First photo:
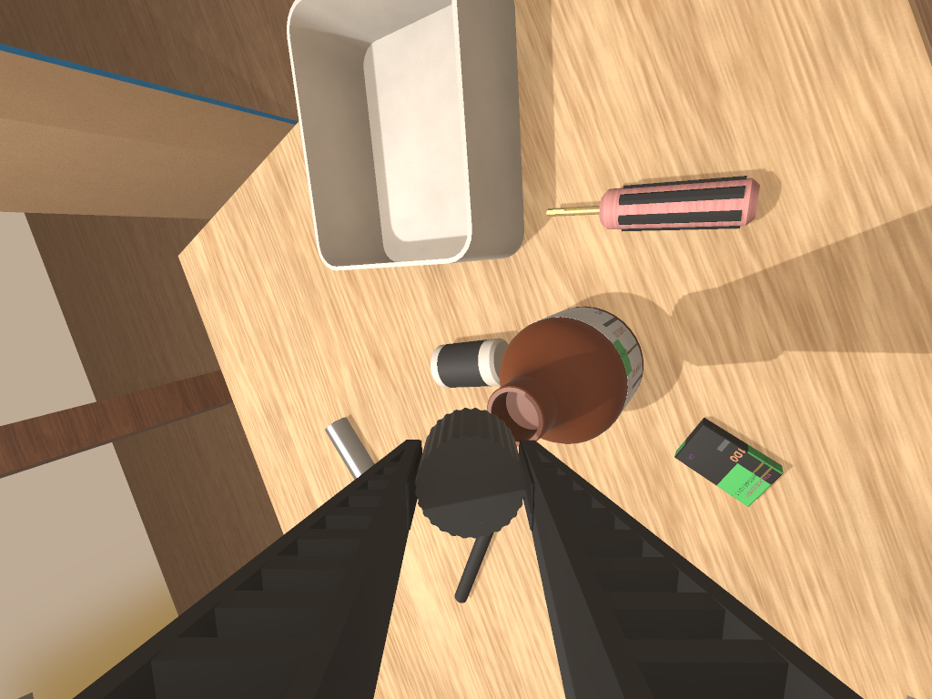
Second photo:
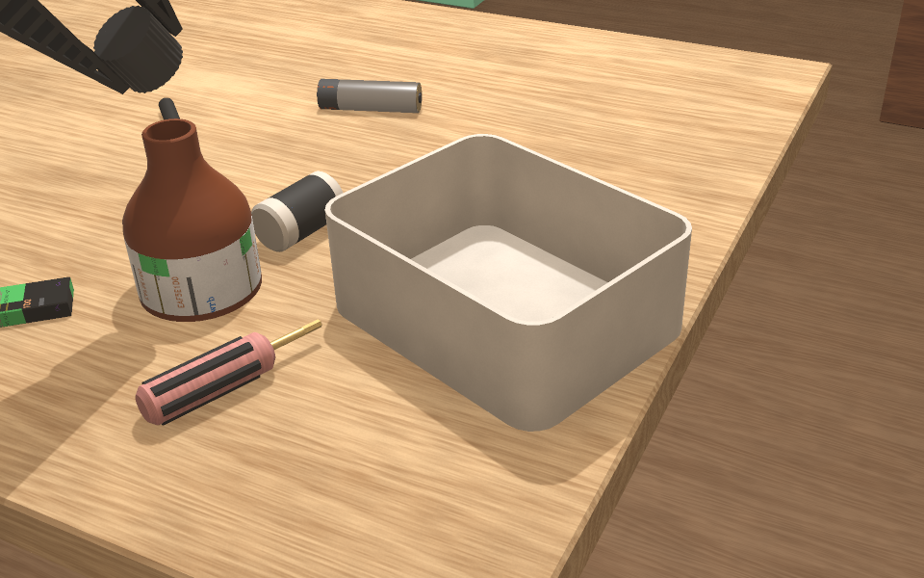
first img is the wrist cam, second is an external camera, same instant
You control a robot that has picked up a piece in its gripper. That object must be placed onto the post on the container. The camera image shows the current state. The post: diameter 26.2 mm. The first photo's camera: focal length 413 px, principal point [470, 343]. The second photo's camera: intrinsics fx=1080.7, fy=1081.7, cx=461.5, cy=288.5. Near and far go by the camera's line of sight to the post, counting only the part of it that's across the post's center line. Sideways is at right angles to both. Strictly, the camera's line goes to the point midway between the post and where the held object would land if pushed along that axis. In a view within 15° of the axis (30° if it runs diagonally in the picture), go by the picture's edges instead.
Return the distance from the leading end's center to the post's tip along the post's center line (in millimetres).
33.4
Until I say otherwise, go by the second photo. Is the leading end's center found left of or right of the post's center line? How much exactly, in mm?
0.2 mm left
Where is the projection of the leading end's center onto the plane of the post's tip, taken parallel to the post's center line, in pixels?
[168, 130]
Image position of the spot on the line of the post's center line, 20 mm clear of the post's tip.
[160, 92]
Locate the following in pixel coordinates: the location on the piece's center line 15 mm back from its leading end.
[134, 45]
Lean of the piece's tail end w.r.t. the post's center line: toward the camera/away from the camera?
toward
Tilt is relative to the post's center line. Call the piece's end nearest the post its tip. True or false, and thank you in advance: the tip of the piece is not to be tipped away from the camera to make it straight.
True
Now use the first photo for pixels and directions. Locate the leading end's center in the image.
[470, 451]
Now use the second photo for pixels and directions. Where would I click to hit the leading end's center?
[155, 66]
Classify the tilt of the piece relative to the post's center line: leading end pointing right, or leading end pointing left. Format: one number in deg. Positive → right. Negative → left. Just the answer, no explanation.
27.7
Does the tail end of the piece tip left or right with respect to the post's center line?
left
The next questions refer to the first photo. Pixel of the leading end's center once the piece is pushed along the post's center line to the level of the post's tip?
[514, 416]
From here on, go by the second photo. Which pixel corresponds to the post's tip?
[168, 130]
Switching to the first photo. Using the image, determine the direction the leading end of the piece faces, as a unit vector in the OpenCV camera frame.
[0.00, -0.16, 0.99]
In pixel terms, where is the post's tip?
[514, 417]
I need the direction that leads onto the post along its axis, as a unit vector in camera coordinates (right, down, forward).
[0.54, -0.21, 0.82]
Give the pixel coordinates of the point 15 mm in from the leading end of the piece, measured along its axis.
[470, 472]
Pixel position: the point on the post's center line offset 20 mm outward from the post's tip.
[489, 436]
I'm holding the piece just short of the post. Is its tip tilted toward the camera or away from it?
Away from the camera.
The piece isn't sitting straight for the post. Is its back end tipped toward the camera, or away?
Toward
